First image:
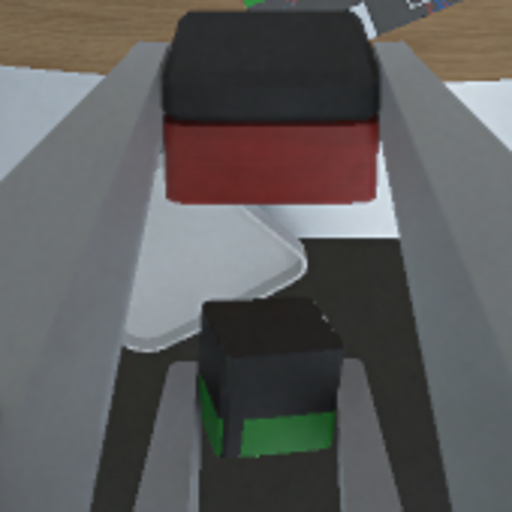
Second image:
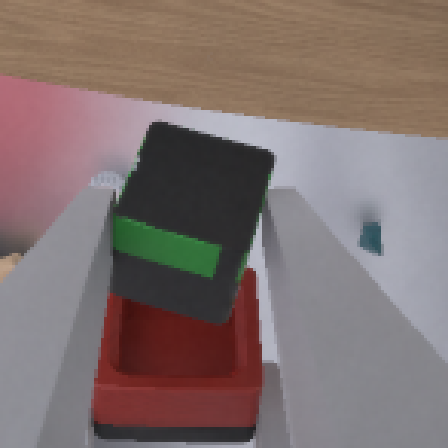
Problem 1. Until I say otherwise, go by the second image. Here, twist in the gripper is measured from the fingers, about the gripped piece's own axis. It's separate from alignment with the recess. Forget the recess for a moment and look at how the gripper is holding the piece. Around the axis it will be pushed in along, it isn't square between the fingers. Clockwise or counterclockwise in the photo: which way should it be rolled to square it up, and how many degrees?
counterclockwise, 15 degrees

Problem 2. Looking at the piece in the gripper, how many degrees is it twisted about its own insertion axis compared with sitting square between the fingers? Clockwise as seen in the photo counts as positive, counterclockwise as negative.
15°

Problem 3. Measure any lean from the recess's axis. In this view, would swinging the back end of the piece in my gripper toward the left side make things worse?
No

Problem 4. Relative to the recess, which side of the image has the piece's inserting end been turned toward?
Left

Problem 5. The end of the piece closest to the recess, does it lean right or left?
It leans left.

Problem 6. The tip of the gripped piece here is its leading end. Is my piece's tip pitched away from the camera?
Yes.

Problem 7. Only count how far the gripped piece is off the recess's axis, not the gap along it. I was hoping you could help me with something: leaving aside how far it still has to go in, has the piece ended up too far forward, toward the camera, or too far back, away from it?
forward

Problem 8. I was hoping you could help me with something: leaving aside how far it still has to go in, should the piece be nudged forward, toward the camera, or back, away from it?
back

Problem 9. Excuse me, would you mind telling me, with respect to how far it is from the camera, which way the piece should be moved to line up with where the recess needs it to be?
Farther from the camera

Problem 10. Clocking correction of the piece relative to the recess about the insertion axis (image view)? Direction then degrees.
CCW 15 deg
